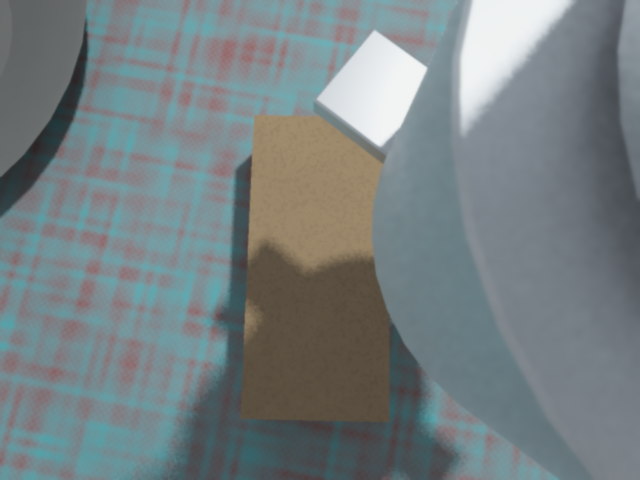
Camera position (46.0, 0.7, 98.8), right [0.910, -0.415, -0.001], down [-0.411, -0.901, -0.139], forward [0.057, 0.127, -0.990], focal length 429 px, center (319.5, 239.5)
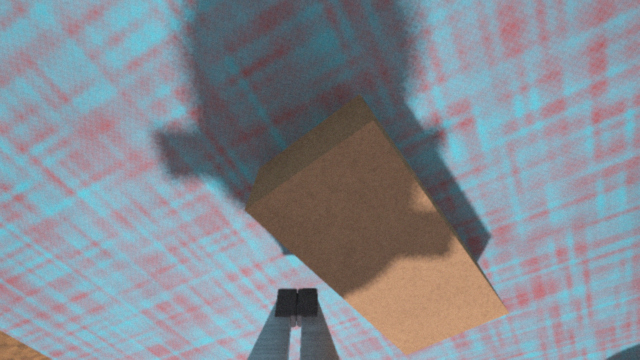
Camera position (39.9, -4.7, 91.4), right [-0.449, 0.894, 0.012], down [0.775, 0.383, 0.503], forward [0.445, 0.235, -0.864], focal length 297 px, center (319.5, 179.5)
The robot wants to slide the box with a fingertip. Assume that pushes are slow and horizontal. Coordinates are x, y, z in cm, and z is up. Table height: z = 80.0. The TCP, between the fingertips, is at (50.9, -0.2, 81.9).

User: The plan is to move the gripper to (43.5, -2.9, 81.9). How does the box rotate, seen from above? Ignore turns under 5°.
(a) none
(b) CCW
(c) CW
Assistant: c

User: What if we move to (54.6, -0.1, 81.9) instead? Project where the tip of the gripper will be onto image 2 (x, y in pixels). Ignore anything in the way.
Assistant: (270, 335)

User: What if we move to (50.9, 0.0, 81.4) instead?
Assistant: (303, 286)

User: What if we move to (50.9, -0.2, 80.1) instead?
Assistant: (299, 265)
